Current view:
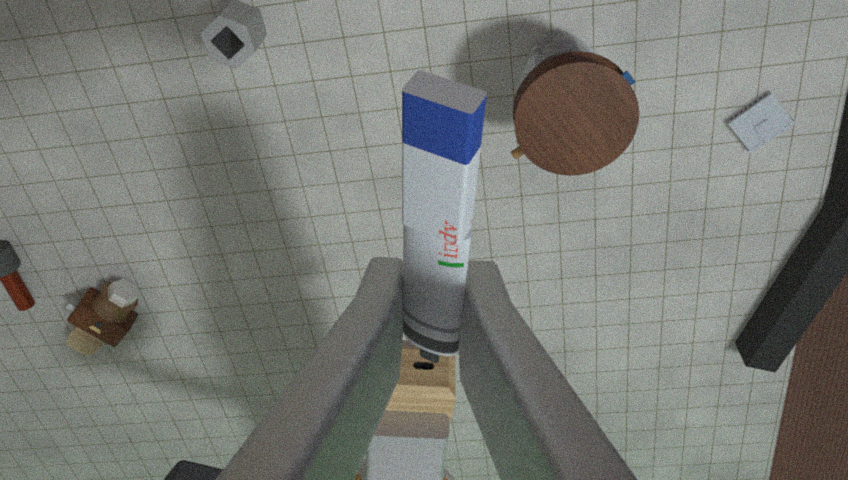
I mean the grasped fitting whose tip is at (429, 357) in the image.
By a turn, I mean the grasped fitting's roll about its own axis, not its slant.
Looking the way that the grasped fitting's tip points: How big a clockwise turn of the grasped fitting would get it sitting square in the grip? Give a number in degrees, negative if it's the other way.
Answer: -25

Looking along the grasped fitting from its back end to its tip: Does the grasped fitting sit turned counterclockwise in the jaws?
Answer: no
